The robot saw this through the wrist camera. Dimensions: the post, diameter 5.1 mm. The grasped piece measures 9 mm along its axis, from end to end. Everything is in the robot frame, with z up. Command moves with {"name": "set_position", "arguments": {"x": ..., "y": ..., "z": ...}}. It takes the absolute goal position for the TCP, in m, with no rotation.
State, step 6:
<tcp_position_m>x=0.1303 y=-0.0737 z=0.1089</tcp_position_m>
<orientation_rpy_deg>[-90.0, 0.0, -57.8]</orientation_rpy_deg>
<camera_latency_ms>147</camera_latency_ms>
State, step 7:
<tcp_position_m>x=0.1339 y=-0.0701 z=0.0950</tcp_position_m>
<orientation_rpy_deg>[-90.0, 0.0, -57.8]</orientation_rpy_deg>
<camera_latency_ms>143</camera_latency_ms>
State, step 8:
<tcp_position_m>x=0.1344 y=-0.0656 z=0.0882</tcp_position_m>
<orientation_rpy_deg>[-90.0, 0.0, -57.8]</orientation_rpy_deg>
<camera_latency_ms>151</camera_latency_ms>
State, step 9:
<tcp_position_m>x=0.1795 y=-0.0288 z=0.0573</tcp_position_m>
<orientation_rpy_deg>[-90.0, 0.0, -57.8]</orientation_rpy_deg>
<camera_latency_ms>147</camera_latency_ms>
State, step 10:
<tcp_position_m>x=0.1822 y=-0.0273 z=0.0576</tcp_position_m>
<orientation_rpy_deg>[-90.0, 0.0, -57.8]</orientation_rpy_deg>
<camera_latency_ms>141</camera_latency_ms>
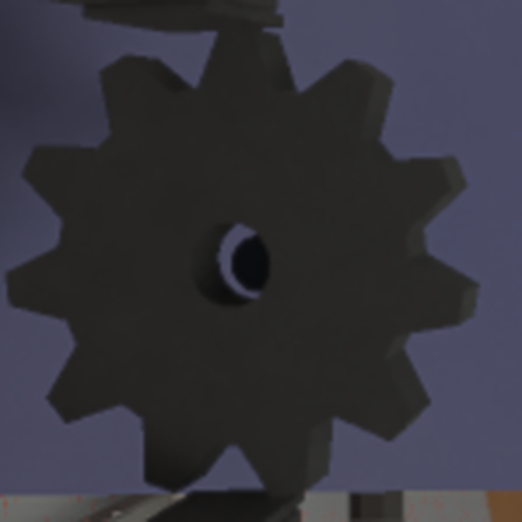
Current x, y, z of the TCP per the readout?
x=0.1822 y=-0.0273 z=0.0576
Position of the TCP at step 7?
x=0.1339 y=-0.0701 z=0.0950
